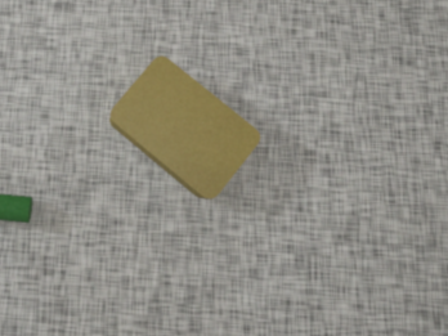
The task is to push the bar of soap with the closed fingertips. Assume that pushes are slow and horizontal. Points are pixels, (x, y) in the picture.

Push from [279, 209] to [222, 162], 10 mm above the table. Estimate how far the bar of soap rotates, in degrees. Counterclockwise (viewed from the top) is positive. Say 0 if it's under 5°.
0
